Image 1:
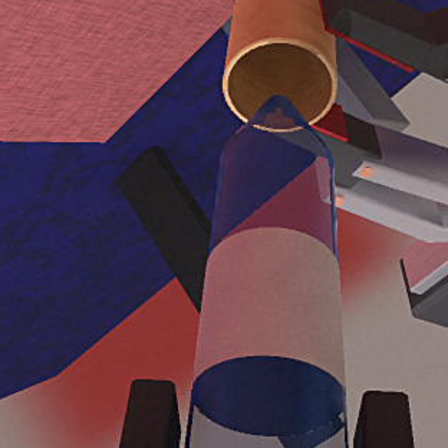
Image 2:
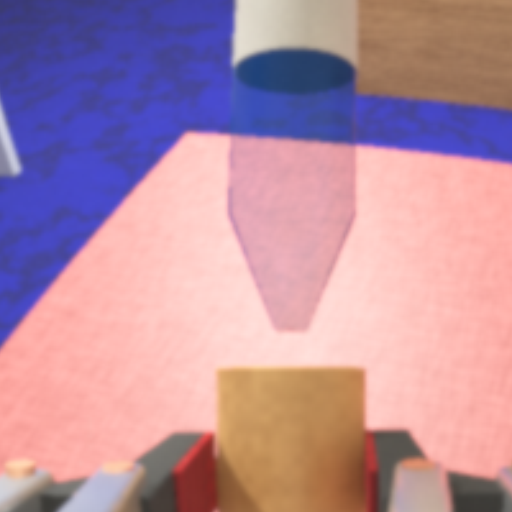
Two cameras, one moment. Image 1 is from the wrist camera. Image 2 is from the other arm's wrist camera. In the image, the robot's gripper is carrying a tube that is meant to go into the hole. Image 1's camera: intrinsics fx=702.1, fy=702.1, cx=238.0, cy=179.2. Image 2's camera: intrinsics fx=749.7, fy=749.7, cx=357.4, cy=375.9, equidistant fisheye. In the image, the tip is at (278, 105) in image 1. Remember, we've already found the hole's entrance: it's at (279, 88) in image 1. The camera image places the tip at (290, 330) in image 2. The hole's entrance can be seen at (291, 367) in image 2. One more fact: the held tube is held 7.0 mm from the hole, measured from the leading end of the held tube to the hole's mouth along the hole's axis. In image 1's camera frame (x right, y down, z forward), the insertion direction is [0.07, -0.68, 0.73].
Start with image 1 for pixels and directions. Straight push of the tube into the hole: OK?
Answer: Yes. It's lined up and straight, so guide it straight in.
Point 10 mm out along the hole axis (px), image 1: (278, 112)
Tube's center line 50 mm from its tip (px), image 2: (294, 82)
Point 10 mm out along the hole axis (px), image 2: (291, 314)
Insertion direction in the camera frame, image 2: [0.00, 1.00, 0.00]
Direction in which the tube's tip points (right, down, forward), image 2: [0.00, 1.00, 0.01]
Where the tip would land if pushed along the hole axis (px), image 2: (290, 367)
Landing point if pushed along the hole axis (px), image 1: (279, 88)
